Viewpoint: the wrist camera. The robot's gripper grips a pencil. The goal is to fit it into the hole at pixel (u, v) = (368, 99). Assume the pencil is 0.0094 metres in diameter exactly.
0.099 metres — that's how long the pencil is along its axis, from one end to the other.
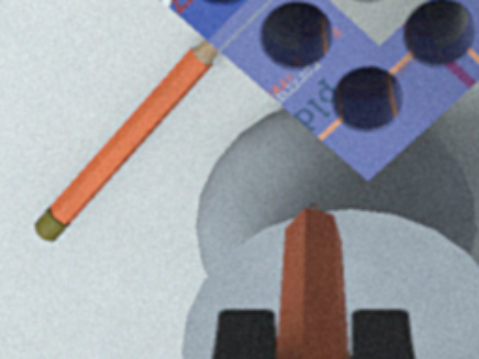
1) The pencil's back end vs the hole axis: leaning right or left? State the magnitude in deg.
0°
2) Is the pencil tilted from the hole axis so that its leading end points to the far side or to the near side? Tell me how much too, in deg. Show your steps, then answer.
If it were straight, the pencil would be seen about 30° from end-on
It's seen about 20° from end-on
Its back end leans 30 - 20 = 10° to the near side, so its leading end points to the far side
Answer: Far side, 10°
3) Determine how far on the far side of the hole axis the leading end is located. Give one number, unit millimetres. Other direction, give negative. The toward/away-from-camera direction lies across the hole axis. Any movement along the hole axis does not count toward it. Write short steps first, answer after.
Leading end at (313, 205), hole at (368, 99)
Gap along the axis ≈ 30.8 mm
Pushed straight in, it lands at (310, 124)
Its miss has a component of 19.8 px to the far side
Scale that way ≈ 4.65 px/mm
Offset = 19.8 / 4.65 = 4.3 mm
Answer: 4.3
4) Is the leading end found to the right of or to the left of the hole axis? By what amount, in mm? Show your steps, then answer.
Leading end at (313, 205), hole at (368, 99)
Gap along the axis ≈ 30.8 mm
Pushed straight in, it lands at (310, 124)
Its miss has a component of 60.6 px left
Scale that way ≈ 5.14 px/mm
Offset = 60.6 / 5.14 = 11.8 mm
Answer: Left, 11.8 mm
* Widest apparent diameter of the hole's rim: 70 px
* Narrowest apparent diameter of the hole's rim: 63 px
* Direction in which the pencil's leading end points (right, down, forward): [0.00, -0.16, 0.99]
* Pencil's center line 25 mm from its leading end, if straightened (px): (316, 290)
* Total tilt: 11°
